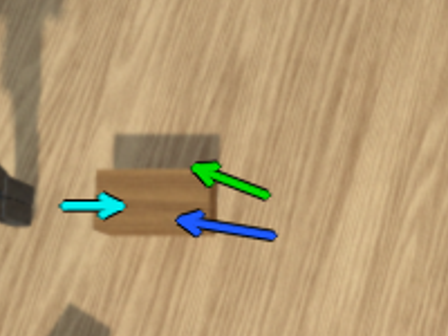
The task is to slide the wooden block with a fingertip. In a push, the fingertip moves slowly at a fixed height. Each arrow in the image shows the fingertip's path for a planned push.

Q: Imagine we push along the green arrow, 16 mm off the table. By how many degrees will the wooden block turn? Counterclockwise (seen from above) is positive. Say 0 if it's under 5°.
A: 13
